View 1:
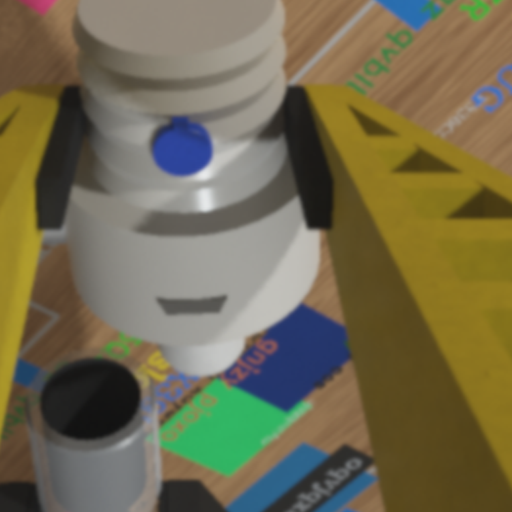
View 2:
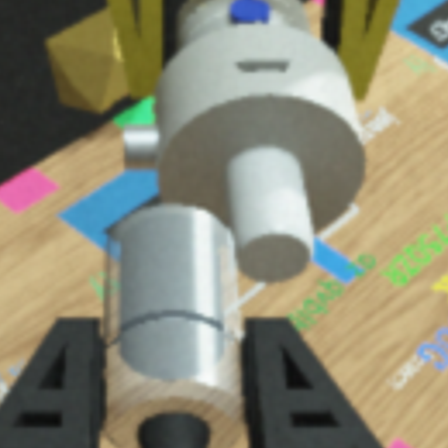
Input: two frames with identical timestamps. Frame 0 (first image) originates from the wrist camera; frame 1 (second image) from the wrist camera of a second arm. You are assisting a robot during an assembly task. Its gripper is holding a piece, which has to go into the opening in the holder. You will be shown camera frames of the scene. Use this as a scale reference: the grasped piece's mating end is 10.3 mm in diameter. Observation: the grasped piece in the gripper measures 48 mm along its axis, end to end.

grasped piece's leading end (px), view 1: (201, 346)
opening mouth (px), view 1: (90, 397)
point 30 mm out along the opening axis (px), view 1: (70, 205)
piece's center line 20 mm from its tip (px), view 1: (192, 217)
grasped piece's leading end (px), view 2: (273, 258)
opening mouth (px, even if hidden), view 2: (169, 248)
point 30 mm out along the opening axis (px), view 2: (165, 84)
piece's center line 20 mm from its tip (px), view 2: (257, 151)
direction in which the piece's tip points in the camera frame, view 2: [0.03, 0.71, -0.70]
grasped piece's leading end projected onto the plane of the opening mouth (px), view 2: (275, 275)
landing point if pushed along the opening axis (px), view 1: (201, 361)
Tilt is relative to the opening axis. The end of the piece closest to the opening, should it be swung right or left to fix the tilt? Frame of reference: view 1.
It should be swung left.
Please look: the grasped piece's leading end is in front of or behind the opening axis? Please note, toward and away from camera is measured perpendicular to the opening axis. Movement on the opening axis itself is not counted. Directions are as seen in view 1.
behind
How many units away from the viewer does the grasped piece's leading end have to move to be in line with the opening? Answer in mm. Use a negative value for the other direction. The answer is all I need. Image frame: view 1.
-3.9
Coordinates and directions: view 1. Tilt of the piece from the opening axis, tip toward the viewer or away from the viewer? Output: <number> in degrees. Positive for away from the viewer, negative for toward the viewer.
-2
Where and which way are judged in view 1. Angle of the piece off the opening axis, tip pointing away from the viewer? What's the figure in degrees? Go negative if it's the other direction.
-2
